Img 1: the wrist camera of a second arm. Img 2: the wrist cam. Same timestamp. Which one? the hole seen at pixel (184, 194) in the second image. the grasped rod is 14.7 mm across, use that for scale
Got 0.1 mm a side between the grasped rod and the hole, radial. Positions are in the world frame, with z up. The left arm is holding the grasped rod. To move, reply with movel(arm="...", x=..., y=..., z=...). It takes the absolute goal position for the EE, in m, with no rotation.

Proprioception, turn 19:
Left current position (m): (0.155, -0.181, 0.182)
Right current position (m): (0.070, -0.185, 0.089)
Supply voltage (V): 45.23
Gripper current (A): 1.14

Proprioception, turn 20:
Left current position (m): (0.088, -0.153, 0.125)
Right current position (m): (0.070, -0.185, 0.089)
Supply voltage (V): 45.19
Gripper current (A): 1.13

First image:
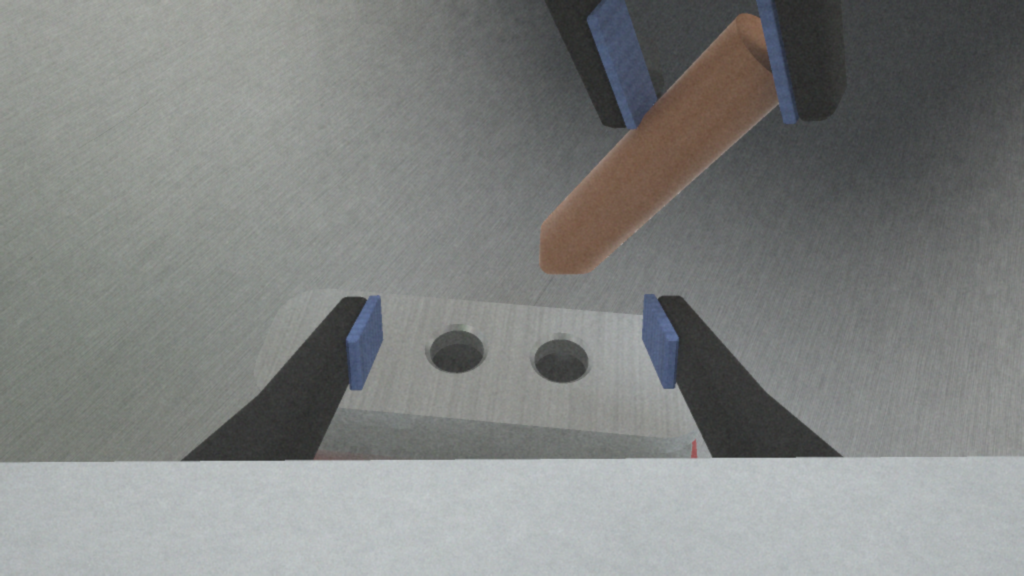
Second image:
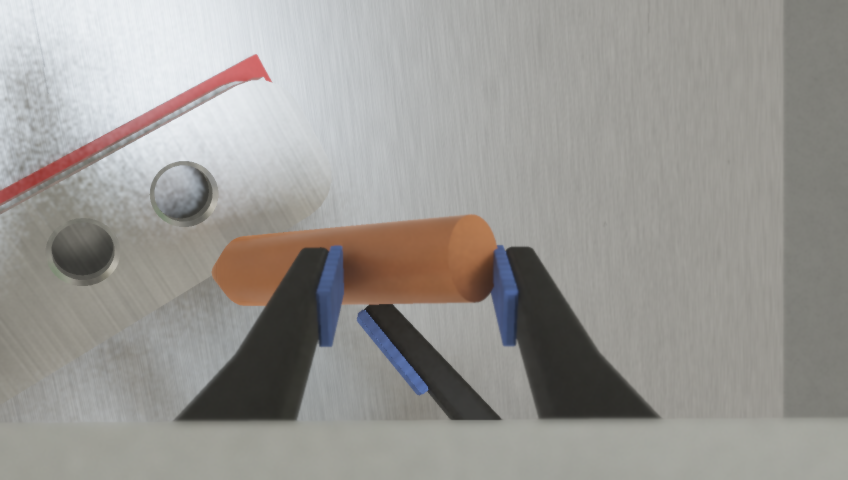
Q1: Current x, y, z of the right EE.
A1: (0.070, -0.185, 0.089)
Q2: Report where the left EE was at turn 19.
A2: (0.155, -0.181, 0.182)
